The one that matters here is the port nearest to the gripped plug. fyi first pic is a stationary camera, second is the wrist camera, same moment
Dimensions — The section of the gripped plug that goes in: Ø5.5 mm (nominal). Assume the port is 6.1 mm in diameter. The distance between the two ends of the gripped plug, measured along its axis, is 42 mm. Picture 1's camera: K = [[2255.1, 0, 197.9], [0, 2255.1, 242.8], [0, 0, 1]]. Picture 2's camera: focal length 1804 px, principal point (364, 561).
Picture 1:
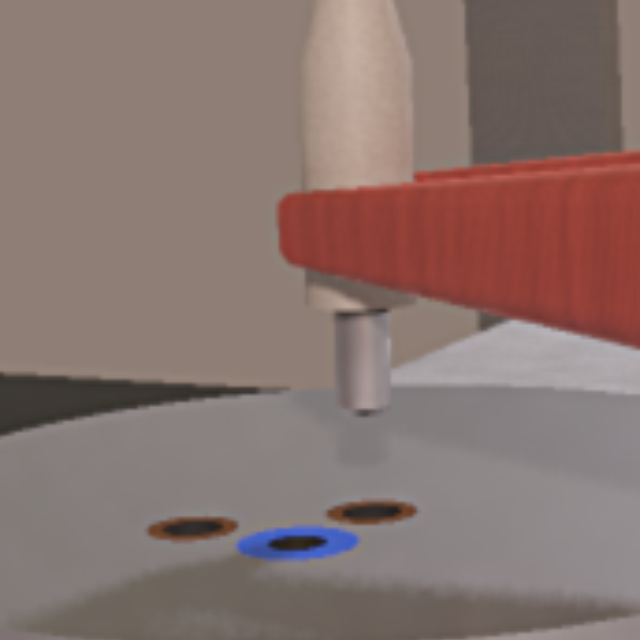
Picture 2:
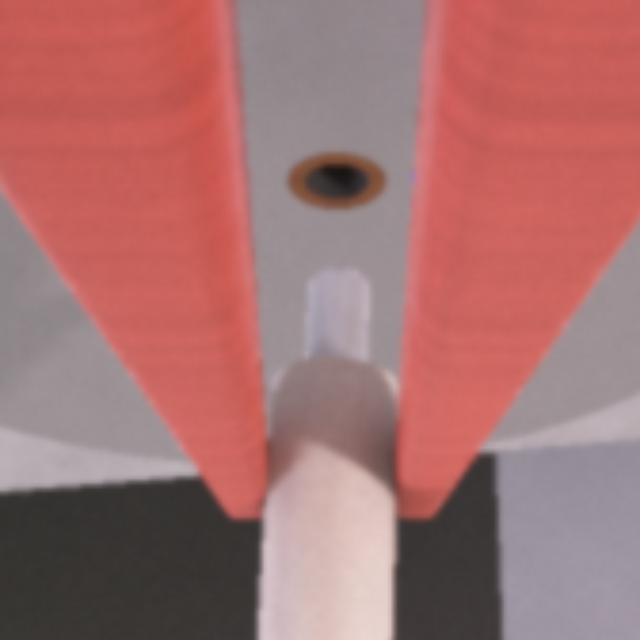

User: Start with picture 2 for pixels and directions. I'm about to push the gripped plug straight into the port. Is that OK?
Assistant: Not yet. Tilt the gripped plug's back end 2° right, pivoting on its tip. Then push it straight in.
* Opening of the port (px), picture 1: (371, 512)
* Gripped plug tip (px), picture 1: (364, 412)
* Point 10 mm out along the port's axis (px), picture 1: (366, 414)
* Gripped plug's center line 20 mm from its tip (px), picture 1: (358, 212)
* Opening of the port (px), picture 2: (336, 181)
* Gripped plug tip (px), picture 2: (339, 278)
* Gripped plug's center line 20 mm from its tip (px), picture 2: (331, 479)
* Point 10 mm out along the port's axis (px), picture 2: (337, 275)
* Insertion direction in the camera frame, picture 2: [-0.01, -0.93, 0.37]
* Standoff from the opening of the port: 10 mm
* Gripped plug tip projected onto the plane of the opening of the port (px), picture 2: (339, 182)
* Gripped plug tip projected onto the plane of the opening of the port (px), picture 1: (369, 512)
